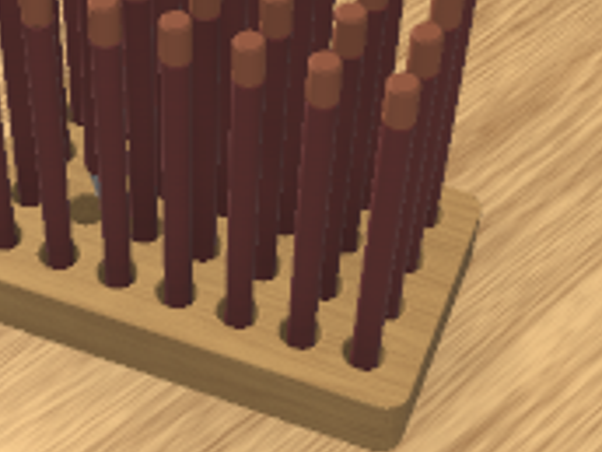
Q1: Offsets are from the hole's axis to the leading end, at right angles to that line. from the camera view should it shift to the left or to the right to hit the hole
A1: to the left
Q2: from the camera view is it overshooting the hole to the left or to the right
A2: to the right
